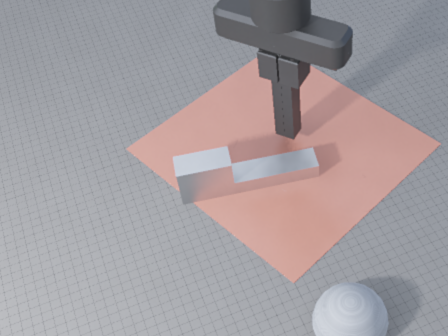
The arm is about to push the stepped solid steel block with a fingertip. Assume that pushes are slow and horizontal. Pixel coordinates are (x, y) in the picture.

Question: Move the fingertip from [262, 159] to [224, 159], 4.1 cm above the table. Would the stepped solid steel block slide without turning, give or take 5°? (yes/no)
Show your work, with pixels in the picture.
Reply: In the picture, it goes mostly left.
The center of mass is at [232, 173]. Projected to the push's height, it's at [229, 159].
The push's line passes through the center of mass.
Pushing left, through the center of mass, slides it with almost no turn.
Answer: yes
